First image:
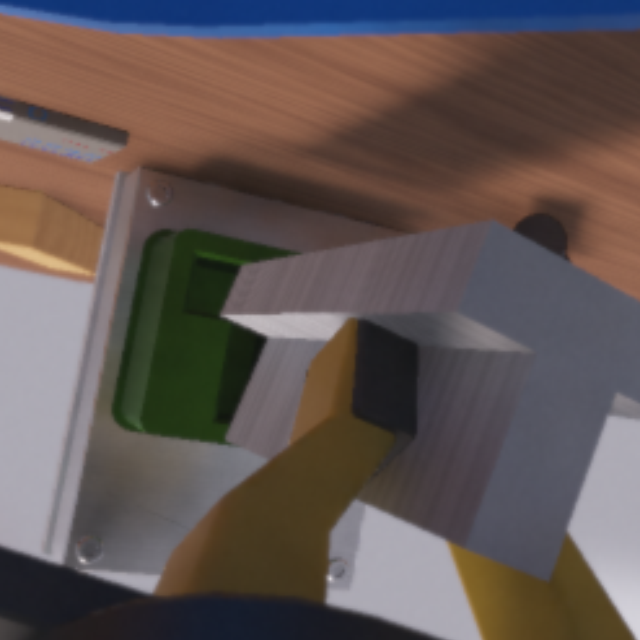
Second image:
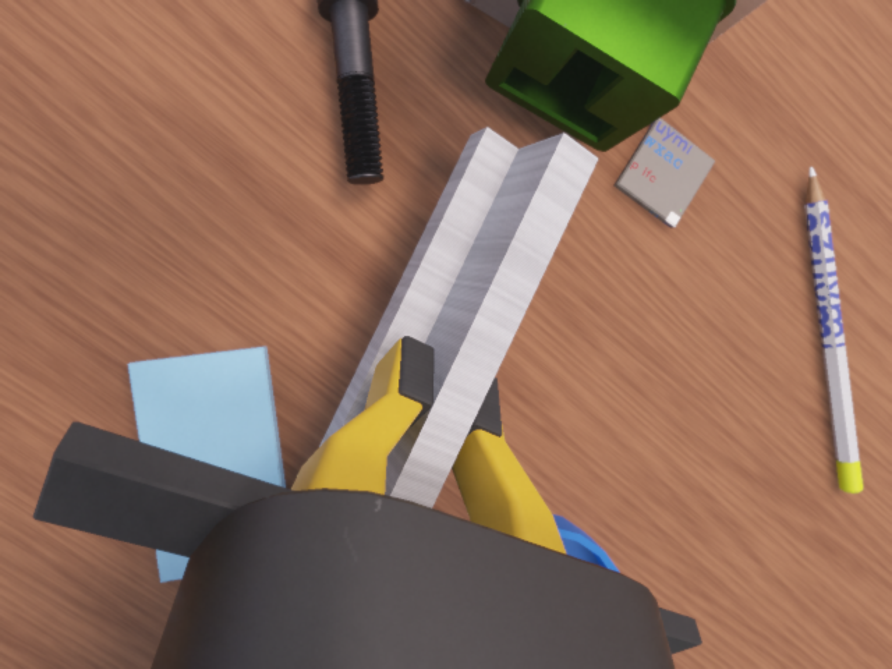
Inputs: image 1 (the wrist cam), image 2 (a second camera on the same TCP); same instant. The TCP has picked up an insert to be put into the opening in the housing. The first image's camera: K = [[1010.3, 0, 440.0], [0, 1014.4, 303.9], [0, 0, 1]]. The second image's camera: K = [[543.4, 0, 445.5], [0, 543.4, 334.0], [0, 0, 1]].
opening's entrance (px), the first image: (259, 346)
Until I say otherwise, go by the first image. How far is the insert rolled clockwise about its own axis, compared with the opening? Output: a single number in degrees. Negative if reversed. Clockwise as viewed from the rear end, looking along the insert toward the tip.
13.3
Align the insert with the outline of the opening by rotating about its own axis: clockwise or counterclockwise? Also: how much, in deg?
counterclockwise, 13.3°
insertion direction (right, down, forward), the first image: [-0.43, 0.01, 0.90]
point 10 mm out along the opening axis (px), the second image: (556, 124)
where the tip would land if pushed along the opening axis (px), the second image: (579, 84)
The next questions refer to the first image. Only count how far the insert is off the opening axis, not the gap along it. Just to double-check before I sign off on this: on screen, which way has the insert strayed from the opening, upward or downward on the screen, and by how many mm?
Downward, 5 mm
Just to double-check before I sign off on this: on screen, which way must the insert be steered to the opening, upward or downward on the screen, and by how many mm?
Upward, 5 mm
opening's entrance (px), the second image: (571, 91)
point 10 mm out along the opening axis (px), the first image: (271, 347)
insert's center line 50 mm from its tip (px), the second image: (464, 325)
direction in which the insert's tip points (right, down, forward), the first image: [-0.43, 0.01, 0.90]
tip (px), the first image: (282, 373)
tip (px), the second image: (545, 156)
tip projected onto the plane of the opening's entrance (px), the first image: (254, 368)
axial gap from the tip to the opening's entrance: 22 mm
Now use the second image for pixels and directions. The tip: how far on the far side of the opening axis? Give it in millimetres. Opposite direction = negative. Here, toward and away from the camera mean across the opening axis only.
-5
